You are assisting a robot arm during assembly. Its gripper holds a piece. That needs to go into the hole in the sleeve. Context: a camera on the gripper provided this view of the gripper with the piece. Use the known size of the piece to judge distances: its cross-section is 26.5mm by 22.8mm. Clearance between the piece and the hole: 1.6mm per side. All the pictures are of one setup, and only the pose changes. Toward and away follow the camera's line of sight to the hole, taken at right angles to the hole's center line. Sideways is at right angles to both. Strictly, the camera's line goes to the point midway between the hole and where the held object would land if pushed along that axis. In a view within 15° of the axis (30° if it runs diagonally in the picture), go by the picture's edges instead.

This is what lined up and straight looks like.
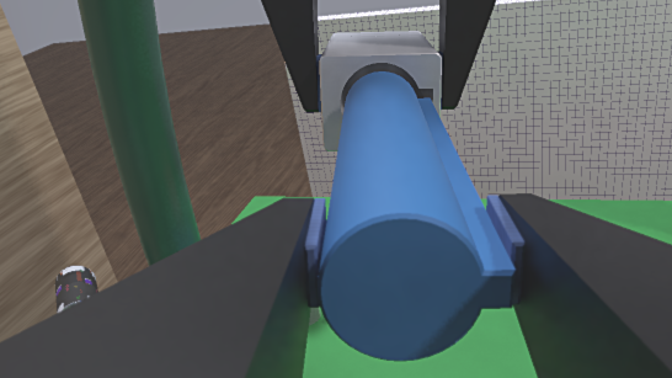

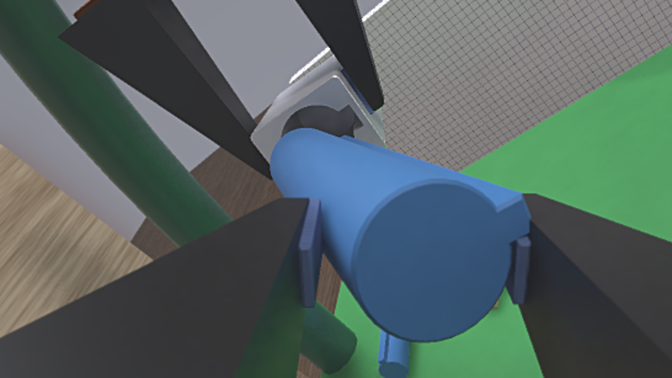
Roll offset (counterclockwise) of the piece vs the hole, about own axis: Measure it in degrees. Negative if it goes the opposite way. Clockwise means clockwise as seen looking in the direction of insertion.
-11.6
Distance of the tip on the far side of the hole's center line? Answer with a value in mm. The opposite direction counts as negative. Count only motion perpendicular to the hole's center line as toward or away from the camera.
1.2
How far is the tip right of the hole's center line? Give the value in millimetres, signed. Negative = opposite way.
-1.7
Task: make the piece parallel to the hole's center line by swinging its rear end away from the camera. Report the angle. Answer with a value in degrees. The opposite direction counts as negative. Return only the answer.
14.3
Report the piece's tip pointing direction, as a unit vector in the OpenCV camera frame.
[-0.22, -0.19, 0.96]
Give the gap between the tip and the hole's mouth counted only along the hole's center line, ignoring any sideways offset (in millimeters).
24.4 mm

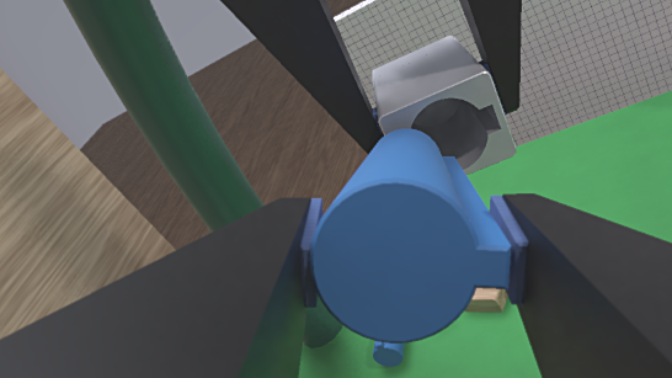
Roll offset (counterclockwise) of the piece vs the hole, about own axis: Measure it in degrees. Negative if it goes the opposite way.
-24.4
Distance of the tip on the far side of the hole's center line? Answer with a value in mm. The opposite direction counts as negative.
0.1
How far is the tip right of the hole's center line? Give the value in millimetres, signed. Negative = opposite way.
-15.8
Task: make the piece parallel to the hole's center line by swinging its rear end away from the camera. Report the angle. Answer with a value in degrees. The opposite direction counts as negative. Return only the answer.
15.4
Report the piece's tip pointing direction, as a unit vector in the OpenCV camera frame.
[0.10, -0.19, 0.98]
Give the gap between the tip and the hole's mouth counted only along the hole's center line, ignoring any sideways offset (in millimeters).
10.1 mm

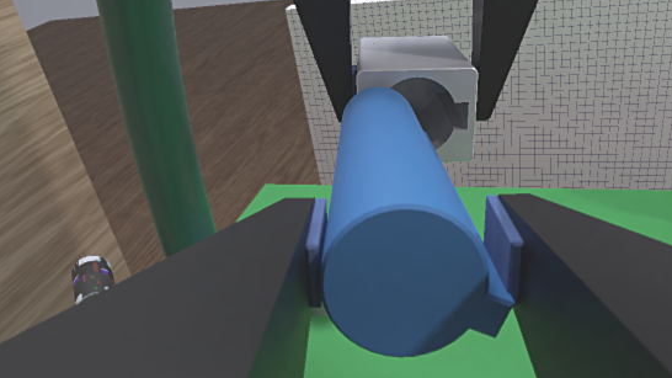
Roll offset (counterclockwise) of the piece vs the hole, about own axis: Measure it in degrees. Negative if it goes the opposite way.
-23.0
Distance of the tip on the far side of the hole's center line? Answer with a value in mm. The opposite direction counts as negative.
-2.7
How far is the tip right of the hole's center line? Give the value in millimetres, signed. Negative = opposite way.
-12.4
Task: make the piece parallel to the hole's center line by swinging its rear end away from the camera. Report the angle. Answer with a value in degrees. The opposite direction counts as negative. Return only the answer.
4.8
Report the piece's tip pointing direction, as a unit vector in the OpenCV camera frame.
[0.01, -0.33, 0.95]
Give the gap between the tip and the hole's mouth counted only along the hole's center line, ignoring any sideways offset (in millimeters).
7.8 mm

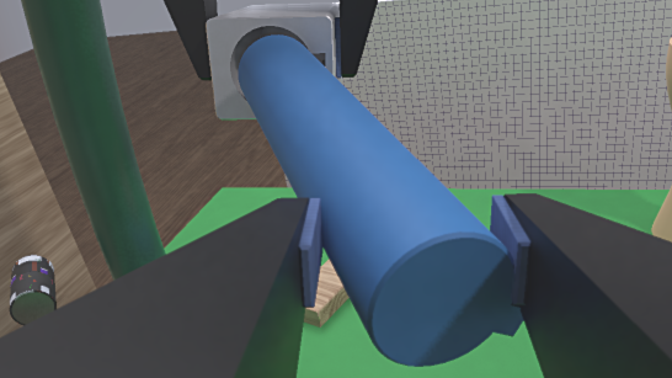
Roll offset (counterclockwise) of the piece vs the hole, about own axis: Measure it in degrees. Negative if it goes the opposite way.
-26.9
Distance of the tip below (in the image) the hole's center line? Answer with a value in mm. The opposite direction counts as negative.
-0.2
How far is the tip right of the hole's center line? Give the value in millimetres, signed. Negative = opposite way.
2.5
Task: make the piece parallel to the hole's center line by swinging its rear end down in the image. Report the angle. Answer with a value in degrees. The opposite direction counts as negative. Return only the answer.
-7.1
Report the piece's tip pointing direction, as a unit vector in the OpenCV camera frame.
[-0.31, -0.47, 0.83]
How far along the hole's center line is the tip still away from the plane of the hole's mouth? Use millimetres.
Unclear from nearly end-on: probably 2 to 23 mm. A look from the side would settle it.

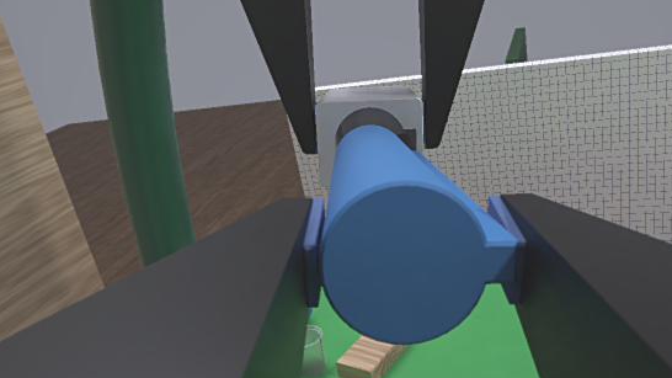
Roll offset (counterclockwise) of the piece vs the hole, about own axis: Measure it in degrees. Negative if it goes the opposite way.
-1.6
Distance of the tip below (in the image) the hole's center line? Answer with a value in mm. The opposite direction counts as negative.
1.3
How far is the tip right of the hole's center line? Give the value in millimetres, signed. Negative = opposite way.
-0.1
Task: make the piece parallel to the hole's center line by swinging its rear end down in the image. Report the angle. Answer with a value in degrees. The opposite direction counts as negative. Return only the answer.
3.5
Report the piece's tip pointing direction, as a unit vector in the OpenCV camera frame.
[-0.01, -0.20, 0.98]
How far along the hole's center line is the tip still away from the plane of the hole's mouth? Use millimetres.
Unclear from nearly end-on: probably 20 to 43 mm. A look from the side would settle it.

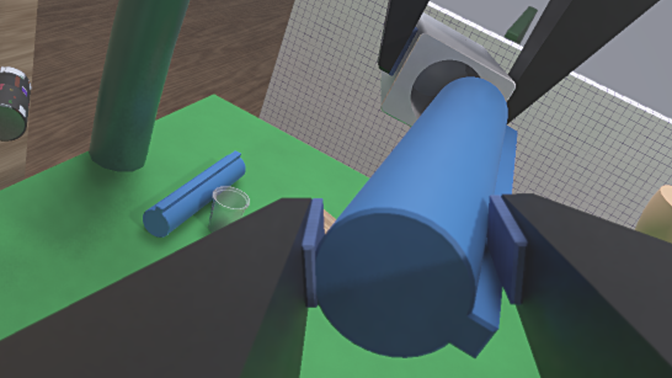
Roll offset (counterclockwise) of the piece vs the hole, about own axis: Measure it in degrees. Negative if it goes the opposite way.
1.1
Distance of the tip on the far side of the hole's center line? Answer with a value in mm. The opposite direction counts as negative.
-0.3
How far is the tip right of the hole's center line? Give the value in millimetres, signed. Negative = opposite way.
4.3
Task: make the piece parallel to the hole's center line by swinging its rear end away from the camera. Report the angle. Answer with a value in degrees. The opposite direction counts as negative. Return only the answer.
9.0
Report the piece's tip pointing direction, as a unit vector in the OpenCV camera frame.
[0.27, -0.35, 0.90]
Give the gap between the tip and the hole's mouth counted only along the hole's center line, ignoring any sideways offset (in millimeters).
29.6 mm
